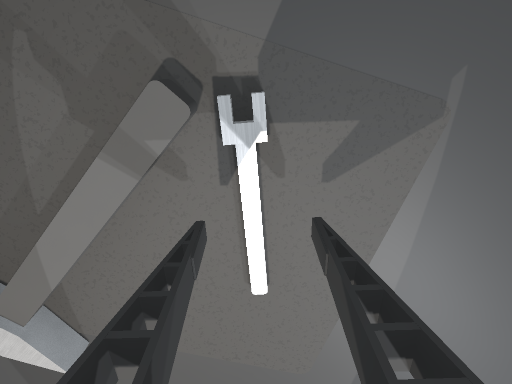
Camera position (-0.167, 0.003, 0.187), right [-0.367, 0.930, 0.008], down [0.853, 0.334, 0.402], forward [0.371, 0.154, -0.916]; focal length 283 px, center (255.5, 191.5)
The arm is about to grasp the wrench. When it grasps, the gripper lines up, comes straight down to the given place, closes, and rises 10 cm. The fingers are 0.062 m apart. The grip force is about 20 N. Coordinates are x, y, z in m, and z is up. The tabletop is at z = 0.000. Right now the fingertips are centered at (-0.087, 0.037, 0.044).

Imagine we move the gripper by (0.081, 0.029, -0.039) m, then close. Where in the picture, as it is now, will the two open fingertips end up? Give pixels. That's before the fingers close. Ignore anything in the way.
(217, 294) and (291, 292)

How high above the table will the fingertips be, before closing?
0.005 m

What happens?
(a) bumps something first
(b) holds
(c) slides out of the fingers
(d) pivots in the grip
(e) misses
b

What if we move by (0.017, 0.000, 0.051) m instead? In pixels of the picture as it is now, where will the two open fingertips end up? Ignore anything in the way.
(176, 322) and (316, 318)
